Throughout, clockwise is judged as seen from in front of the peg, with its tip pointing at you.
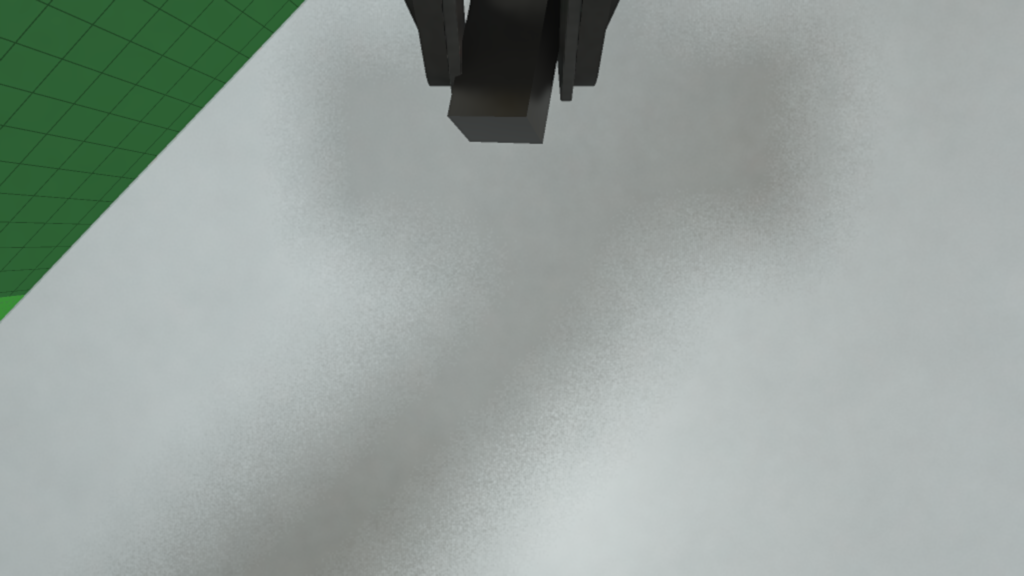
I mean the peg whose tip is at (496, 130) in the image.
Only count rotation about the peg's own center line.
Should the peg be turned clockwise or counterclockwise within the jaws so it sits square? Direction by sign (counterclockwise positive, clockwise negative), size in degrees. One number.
-18

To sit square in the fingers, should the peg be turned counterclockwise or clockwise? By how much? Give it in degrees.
18 degrees clockwise
